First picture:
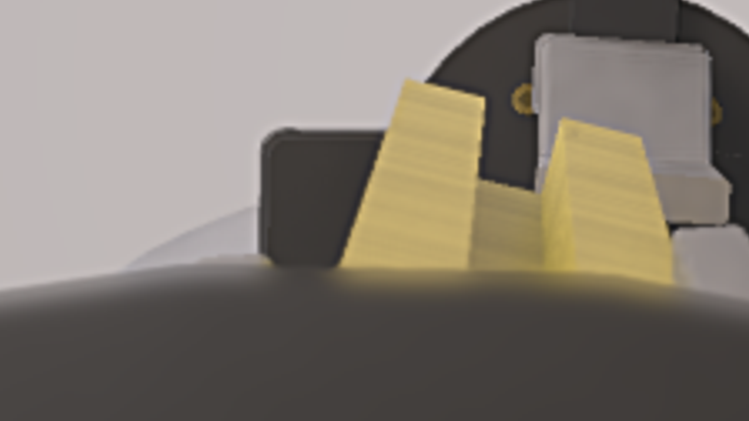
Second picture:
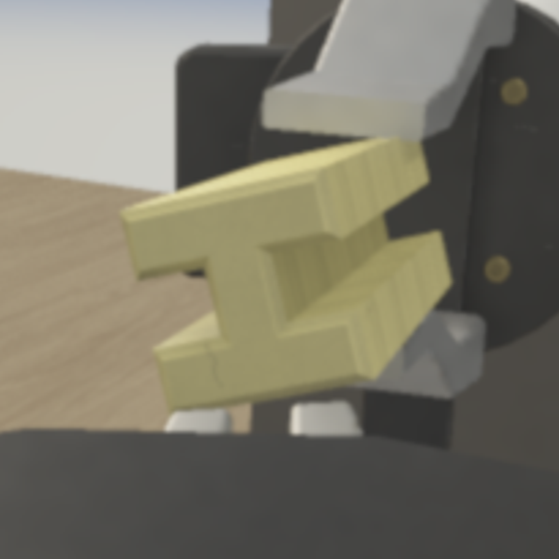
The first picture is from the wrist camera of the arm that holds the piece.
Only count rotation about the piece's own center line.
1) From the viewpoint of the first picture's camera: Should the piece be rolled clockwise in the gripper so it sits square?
no
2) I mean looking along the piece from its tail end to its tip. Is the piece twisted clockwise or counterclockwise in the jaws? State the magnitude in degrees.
clockwise, 18°
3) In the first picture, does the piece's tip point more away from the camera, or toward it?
away
